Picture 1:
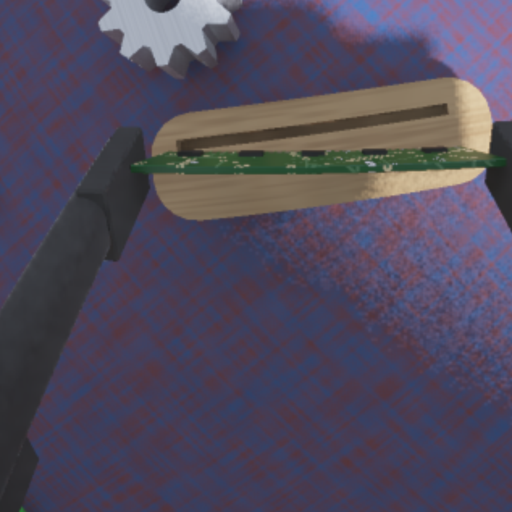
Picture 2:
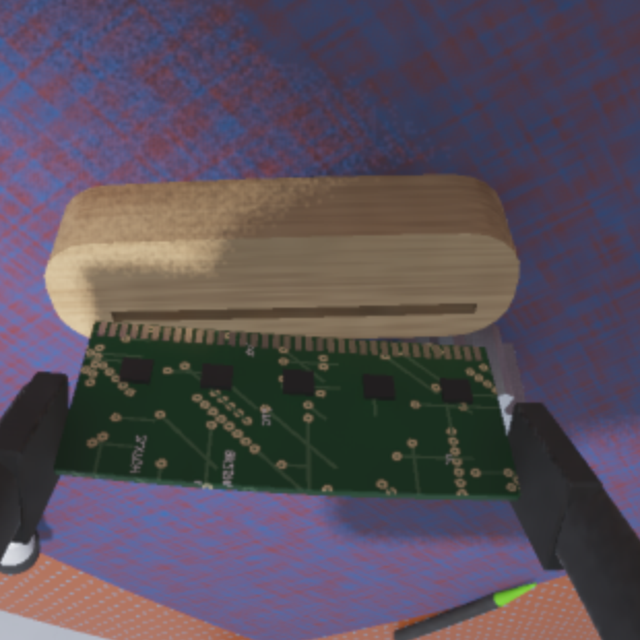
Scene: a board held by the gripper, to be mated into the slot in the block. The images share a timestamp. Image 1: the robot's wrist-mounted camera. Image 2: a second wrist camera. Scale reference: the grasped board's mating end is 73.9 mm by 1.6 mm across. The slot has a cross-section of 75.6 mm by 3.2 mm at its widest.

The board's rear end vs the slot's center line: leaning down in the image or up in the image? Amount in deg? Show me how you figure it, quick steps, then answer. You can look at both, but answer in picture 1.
Leading end at [316, 153]
30 mm back along its center line: [319, 167]
If it were straight, that would be at [316, 147]
The difference has a component of 19.6 px down in the image
At about 5.04 px/mm, that's 19.6 / 5.04 = 3.9 mm
Its rear end leans asin(3.9 / 30) = 7° that way, so its leading end points up in the image
=> Down, 7 deg
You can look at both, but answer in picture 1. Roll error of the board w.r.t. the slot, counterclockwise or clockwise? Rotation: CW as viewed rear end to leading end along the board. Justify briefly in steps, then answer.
Across its leading end, its midline runs from [175, 153] to [455, 149]
Matched to the slot, that would run from [176, 170] to [454, 132]
So it's rolled about 7° clockwise
=> Clockwise
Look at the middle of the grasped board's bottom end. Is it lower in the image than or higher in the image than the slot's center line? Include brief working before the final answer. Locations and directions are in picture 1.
Leading end at [316, 153], slot at [312, 128]
Gap along the axis ≈ 12.4 mm
Pushed straight in, it lands at [315, 155]
Its miss has a component of 26.7 px down in the image
Scale that way ≈ 3.68 px/mm
Offset = 26.7 / 3.68 = 7.3 mm
=> Lower
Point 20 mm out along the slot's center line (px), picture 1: [312, 121]
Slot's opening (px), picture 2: [293, 312]
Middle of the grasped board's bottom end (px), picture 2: [292, 337]
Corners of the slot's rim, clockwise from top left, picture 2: [110, 311], [477, 302], [474, 313], [113, 321]
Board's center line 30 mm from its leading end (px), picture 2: [291, 468]
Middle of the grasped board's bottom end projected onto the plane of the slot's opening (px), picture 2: [292, 288]
